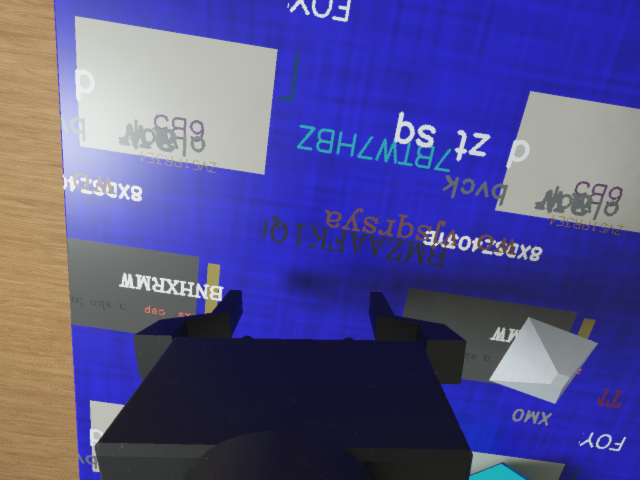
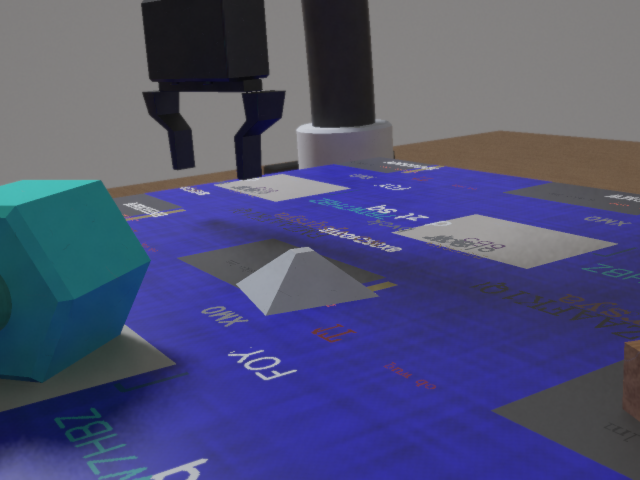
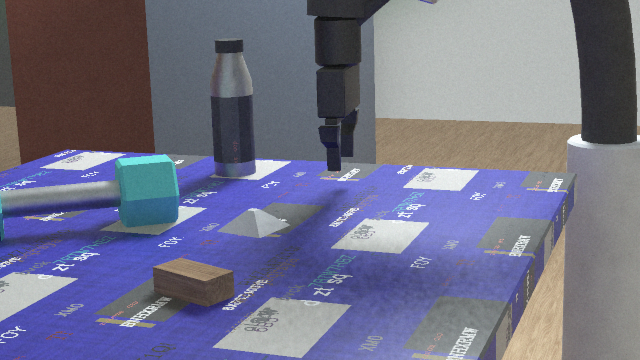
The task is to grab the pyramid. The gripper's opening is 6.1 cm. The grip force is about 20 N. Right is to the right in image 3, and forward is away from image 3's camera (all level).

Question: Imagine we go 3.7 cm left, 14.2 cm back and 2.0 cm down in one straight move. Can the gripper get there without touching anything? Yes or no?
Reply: Yes
